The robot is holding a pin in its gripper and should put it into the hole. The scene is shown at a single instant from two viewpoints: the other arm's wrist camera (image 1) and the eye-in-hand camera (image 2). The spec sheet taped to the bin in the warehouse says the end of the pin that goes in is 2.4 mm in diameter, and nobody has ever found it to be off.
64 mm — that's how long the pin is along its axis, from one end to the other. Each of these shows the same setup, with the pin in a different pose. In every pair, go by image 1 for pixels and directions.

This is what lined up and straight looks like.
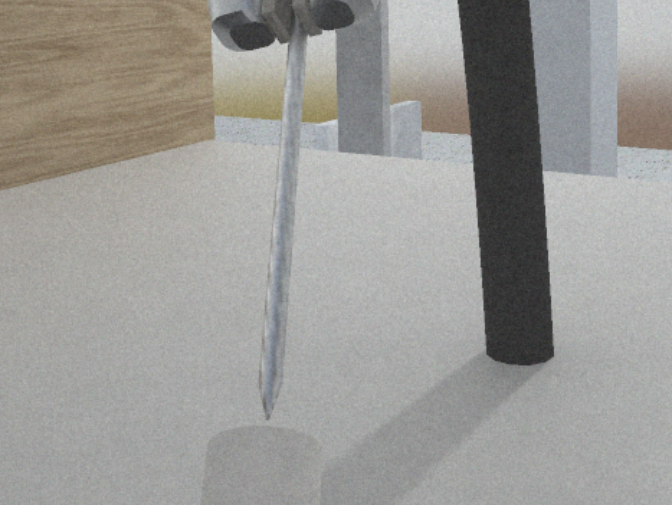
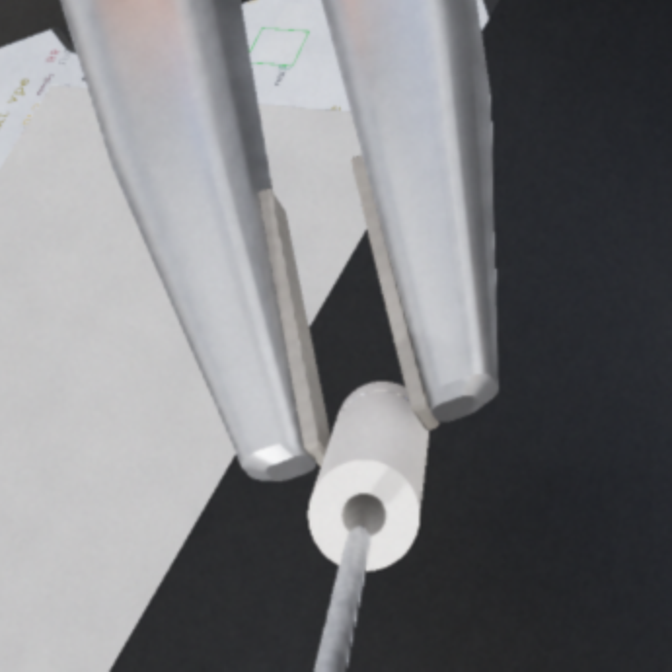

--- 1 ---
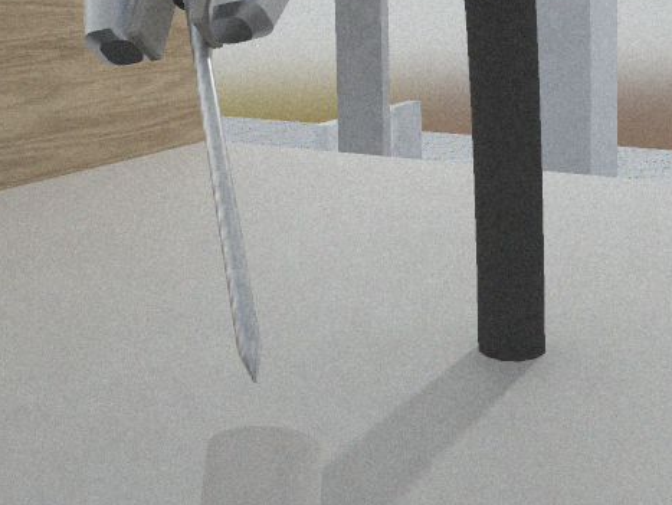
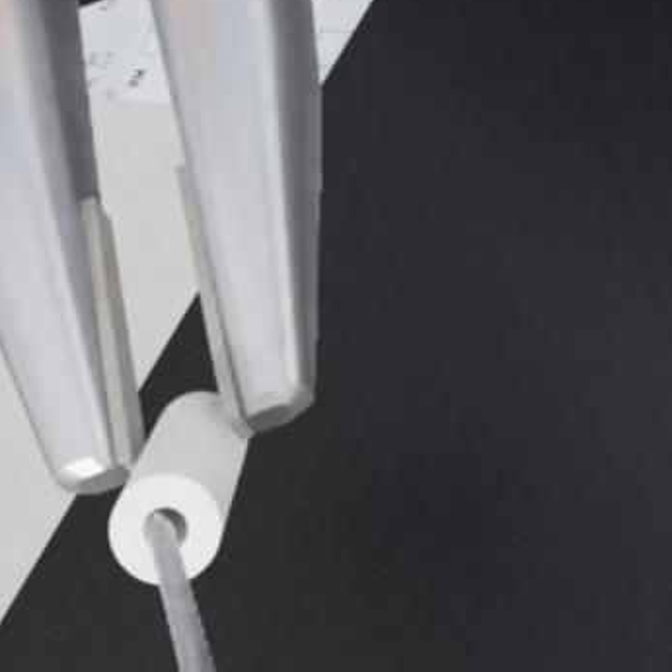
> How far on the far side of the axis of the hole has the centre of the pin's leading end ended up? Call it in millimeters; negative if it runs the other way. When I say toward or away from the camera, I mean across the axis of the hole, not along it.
-3
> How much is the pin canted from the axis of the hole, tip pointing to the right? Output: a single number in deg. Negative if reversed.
13
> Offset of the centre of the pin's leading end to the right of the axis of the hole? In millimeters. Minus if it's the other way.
-2
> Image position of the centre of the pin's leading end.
(255, 382)
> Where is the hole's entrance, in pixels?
(265, 448)
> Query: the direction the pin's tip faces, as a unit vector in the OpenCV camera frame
[0.24, 0.63, -0.74]

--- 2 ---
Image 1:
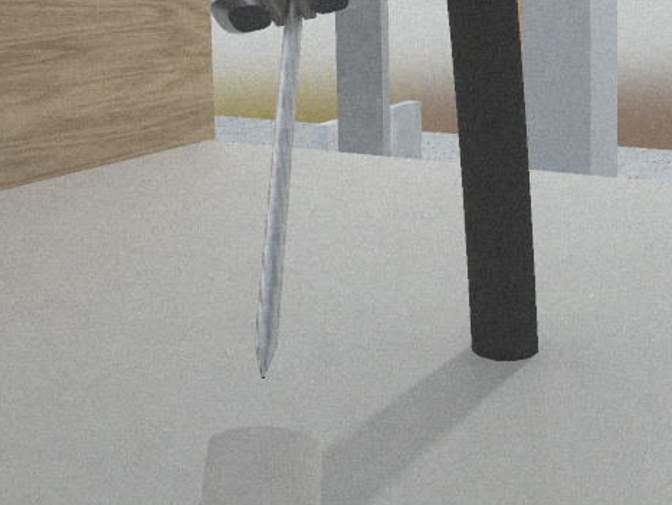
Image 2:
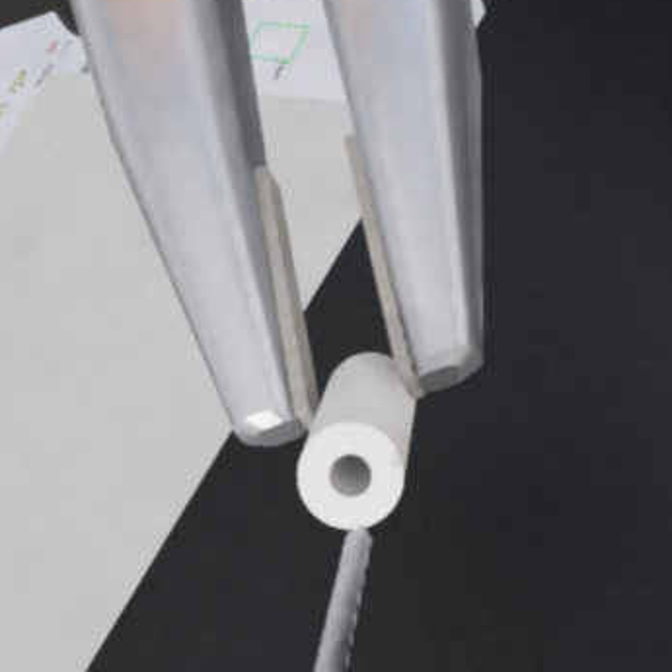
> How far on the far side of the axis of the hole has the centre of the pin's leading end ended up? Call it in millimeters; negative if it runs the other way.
3
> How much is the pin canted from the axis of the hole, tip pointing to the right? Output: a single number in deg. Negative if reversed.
0
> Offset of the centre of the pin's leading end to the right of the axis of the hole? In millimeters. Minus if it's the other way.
-1
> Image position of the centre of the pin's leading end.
(263, 377)
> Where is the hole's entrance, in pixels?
(265, 448)
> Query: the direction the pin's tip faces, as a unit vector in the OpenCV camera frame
[0.00, 0.74, -0.67]

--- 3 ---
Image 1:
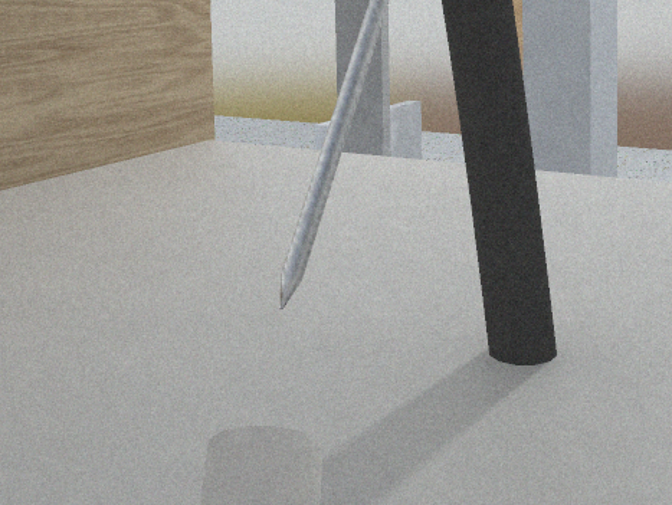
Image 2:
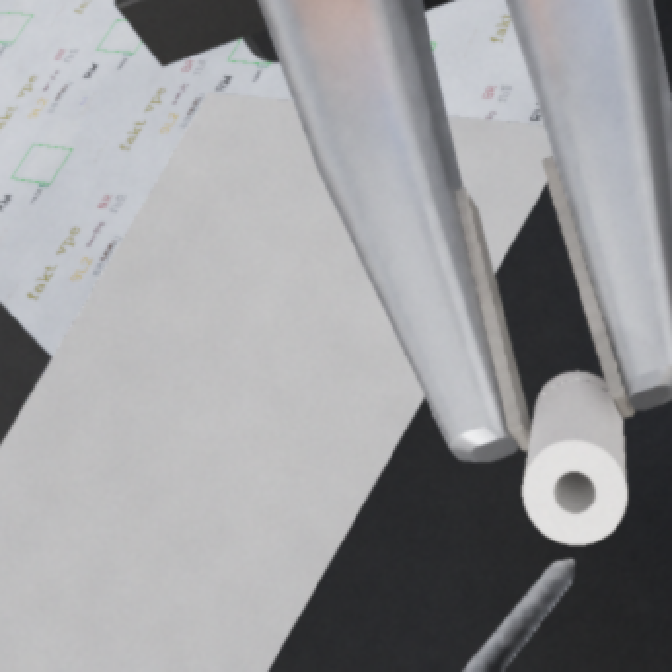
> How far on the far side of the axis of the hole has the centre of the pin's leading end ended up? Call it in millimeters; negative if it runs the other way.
1
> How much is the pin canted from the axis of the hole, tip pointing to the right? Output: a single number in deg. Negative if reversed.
-13
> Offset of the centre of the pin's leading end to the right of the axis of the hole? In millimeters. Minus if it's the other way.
1
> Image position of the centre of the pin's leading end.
(281, 308)
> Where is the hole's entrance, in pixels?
(265, 448)
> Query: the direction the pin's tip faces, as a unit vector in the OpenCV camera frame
[-0.24, 0.79, -0.56]

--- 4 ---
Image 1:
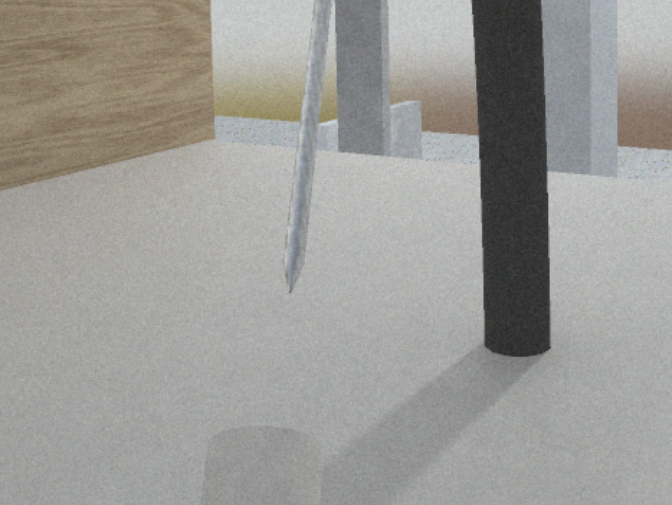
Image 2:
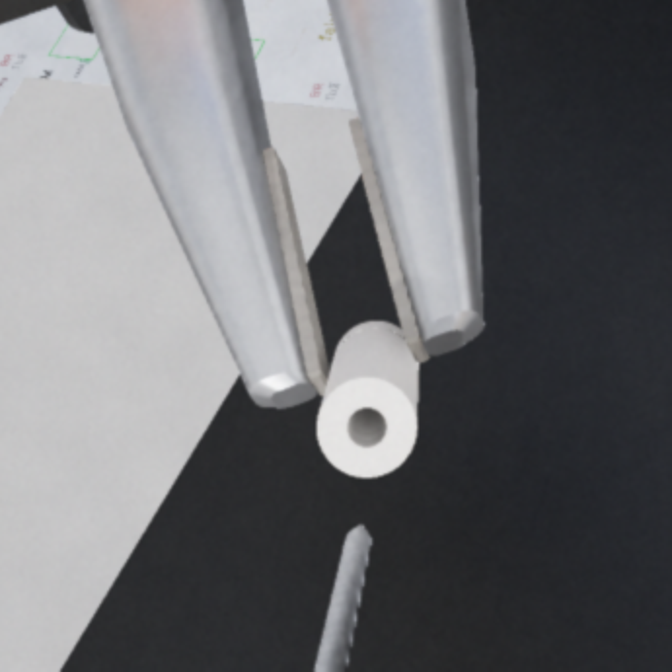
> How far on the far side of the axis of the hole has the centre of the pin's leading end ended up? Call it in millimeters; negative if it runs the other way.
4
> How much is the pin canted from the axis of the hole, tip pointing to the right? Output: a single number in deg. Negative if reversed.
-2
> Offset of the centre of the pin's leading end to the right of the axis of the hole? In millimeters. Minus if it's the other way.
1
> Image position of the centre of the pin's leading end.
(290, 292)
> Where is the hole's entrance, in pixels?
(265, 448)
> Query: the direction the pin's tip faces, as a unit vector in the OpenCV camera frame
[-0.04, 0.74, -0.67]

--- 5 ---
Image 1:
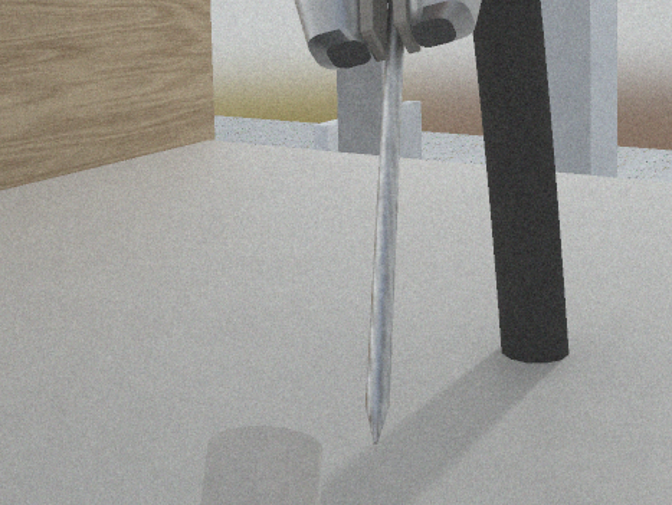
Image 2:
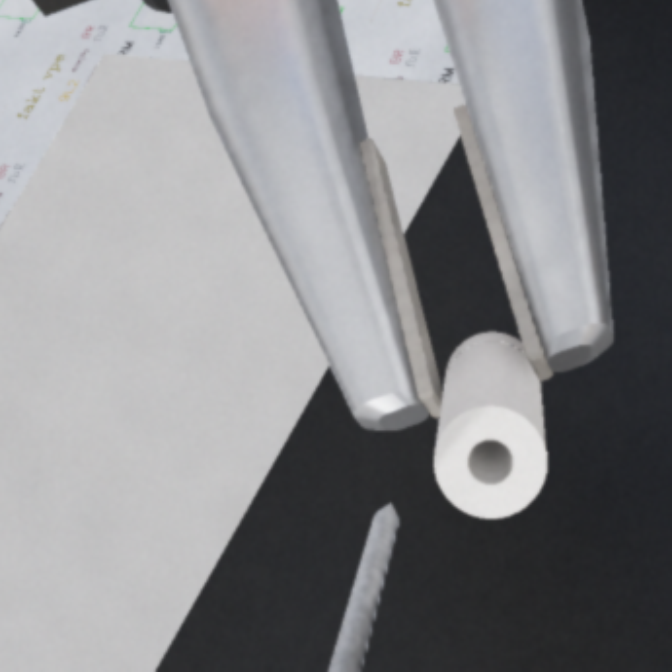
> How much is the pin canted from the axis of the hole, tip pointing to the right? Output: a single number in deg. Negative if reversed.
-2
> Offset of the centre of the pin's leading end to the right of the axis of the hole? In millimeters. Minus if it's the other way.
11
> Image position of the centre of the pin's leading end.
(375, 443)
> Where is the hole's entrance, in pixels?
(265, 448)
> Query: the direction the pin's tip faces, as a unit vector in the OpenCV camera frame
[-0.04, 0.73, -0.68]
